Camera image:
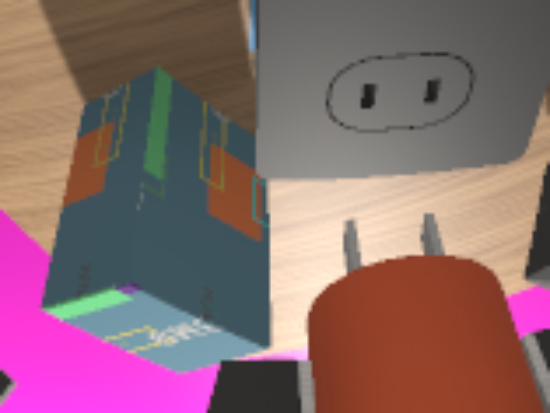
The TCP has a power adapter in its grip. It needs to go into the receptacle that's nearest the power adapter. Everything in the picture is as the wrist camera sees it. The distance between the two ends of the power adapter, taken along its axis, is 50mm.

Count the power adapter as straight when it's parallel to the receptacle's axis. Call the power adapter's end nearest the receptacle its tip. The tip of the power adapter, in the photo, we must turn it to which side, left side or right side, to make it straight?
right

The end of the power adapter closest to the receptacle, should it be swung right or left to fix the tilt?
It should be swung right.

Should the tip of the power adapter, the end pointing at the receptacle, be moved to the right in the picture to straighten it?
Yes

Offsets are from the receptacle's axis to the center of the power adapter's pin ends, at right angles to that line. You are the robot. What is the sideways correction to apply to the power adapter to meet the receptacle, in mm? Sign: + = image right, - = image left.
+6 mm

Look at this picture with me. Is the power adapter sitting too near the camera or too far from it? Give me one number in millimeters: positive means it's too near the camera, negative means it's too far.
+6 mm

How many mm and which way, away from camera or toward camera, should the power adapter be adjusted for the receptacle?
6 mm away from the camera.

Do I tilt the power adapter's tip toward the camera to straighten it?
Yes.
